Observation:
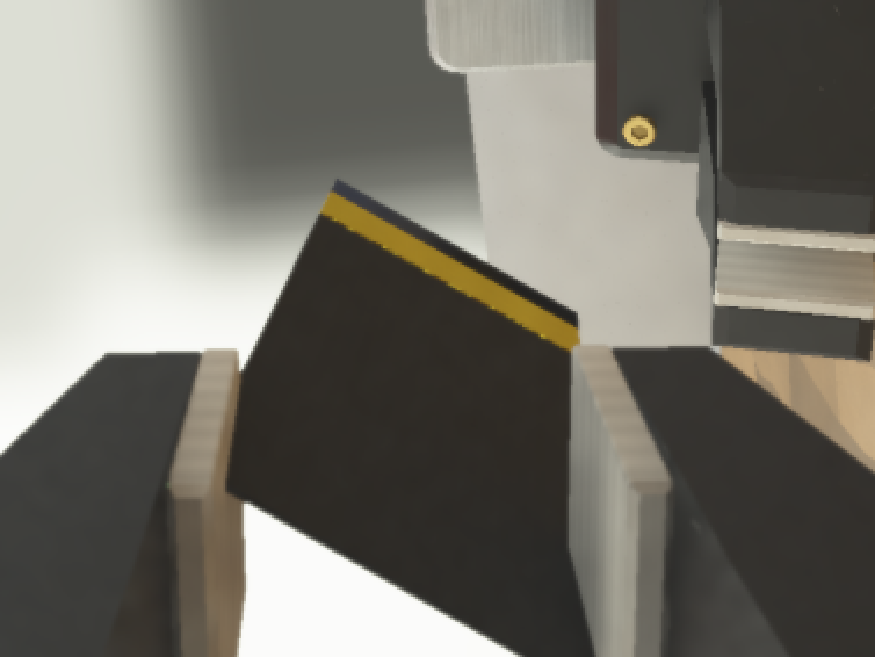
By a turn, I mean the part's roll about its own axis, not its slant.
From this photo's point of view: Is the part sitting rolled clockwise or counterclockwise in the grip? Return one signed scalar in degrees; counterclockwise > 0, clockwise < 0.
-29
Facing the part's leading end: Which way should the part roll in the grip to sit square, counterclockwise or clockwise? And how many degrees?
29 deg clockwise
